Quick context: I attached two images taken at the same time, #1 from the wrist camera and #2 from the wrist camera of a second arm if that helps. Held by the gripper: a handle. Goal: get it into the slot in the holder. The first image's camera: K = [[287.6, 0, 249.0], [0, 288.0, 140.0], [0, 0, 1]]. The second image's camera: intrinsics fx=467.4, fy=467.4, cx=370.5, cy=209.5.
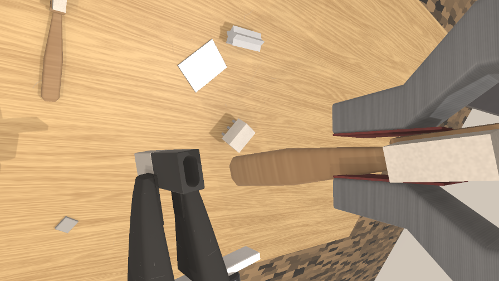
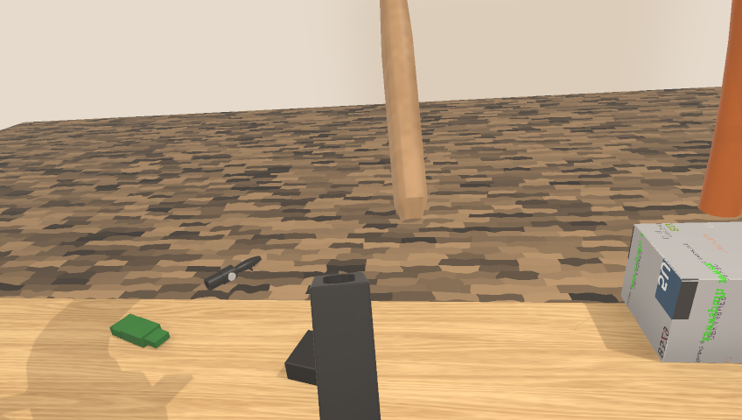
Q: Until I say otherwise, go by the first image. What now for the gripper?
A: Tilt the handle's rear end 5.4 degrees down in the image, pivoting on its leading end. Shift the handle 2 mm down in the image and 17 mm toward the camera. Then slide it straight in.

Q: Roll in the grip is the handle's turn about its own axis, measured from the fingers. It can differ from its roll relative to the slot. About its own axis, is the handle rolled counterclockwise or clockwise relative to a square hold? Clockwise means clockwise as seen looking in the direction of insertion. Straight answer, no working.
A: counterclockwise
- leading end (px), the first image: (233,171)
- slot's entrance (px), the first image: (191,171)
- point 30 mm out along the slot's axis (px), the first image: (225,174)
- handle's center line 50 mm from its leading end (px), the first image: (312,164)
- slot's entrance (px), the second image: (339,278)
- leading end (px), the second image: (411,220)
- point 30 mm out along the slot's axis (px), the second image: (328,142)
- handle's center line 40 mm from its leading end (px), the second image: (396,44)
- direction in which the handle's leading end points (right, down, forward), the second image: [0.08, 0.99, -0.12]
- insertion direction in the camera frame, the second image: [0.08, 1.00, -0.02]
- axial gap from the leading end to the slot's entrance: 11 mm
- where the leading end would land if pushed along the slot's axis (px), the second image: (416,273)
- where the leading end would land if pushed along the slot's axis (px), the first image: (220,170)
